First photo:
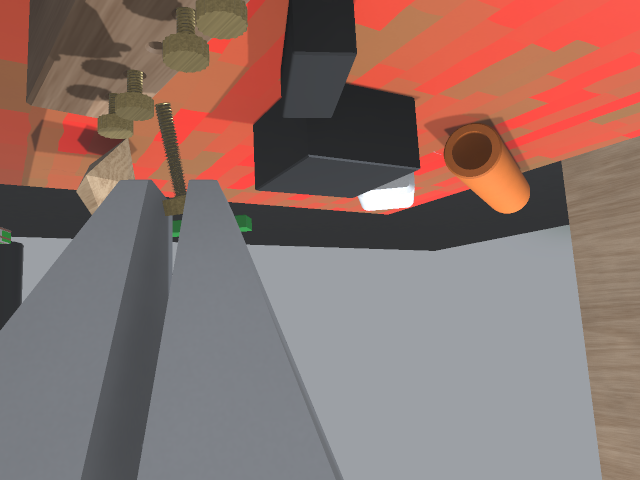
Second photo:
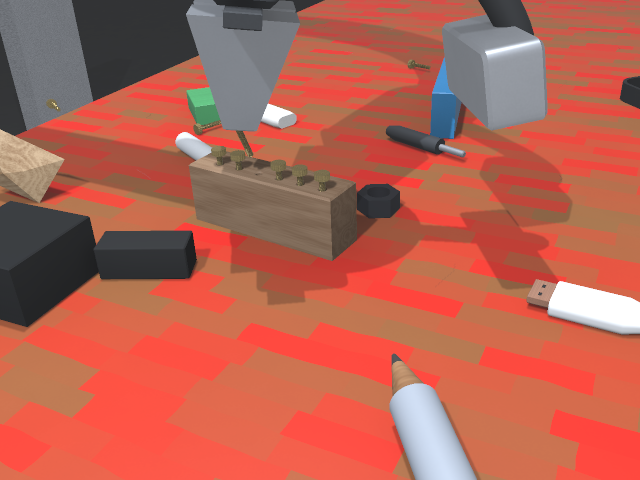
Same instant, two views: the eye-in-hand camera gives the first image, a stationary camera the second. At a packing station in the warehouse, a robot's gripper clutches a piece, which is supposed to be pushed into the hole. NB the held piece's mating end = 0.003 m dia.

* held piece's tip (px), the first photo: [162, 103]
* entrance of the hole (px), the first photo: [157, 48]
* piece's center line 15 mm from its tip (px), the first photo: [179, 185]
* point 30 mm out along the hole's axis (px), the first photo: [158, 211]
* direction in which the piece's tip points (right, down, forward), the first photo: [-0.16, -0.98, -0.15]
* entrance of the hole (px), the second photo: [258, 173]
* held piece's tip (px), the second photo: [250, 155]
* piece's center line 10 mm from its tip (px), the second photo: [242, 138]
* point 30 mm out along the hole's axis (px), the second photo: [253, 113]
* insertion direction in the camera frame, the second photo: [0.04, 0.87, 0.50]
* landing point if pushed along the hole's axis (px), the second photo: [252, 173]
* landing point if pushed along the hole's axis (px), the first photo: [162, 56]
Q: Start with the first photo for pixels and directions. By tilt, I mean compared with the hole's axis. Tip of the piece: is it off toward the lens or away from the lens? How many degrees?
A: Toward the lens, 15°
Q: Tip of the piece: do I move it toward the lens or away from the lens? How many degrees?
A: Away from the lens, 15°
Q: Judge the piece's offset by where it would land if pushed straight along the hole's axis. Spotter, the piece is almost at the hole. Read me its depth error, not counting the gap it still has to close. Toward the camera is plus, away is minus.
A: -2.9 mm
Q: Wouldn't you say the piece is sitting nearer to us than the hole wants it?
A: No
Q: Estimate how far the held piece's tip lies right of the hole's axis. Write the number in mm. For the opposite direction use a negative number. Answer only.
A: 0.8
